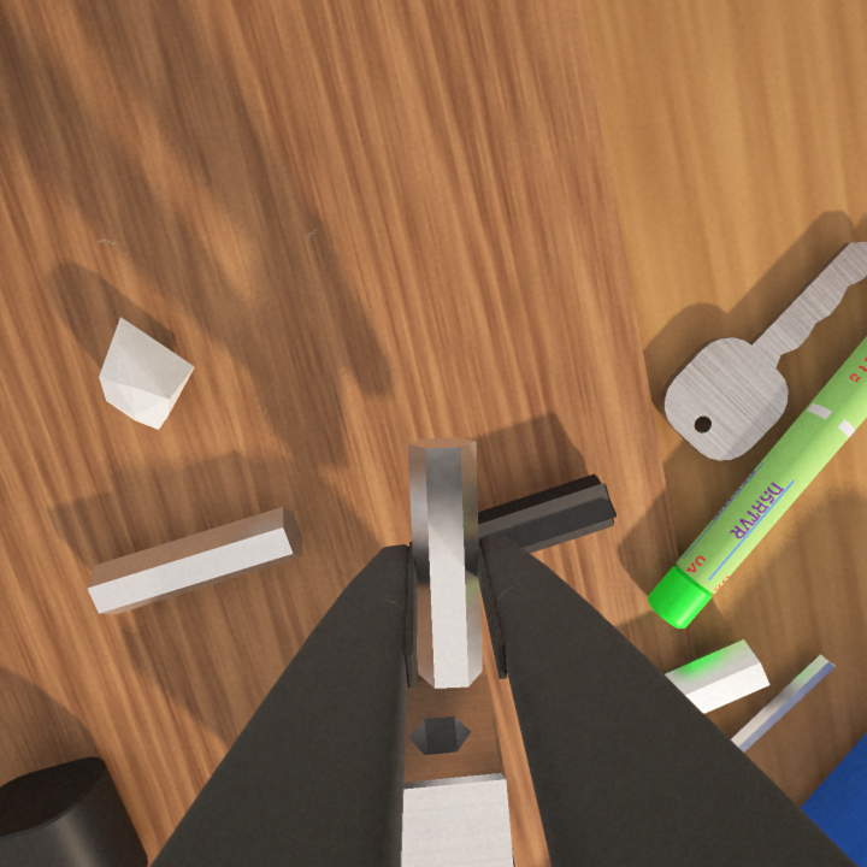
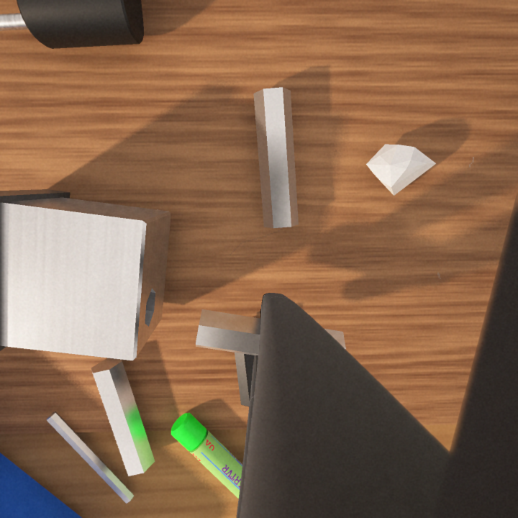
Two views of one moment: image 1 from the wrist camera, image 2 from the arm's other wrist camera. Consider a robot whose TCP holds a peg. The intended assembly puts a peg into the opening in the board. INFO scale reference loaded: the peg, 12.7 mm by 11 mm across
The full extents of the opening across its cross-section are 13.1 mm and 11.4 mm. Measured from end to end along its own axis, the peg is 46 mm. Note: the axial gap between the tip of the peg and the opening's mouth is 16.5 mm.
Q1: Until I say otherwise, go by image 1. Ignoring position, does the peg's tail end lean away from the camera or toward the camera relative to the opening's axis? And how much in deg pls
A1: 2 deg away
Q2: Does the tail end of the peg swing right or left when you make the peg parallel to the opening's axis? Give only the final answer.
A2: Left
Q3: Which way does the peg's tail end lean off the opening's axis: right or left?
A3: Right
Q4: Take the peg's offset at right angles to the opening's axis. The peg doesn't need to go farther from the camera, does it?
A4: Yes, it does.
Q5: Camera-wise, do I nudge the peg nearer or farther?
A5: farther
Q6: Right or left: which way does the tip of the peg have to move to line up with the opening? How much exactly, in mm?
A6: 3.4 mm left
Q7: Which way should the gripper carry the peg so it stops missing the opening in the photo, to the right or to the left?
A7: It should carry it to the left.
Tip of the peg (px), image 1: x=450, y=672
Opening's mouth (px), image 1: x=440, y=734
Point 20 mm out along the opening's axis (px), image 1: x=430, y=647
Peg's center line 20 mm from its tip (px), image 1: x=446, y=575
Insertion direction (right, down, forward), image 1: [0.10, 0.98, 0.20]
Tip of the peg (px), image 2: x=198, y=328
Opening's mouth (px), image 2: x=150, y=307
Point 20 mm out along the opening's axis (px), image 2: x=212, y=314
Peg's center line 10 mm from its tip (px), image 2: x=230, y=332
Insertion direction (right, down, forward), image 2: [-0.99, -0.12, -0.04]
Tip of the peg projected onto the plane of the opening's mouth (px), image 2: x=146, y=321
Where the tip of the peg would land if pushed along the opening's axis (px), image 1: x=457, y=745
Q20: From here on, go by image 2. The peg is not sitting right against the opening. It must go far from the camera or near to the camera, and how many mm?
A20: Far from the camera, by 2.3 mm.
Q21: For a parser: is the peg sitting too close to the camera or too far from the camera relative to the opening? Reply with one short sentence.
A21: It is too close to the camera.
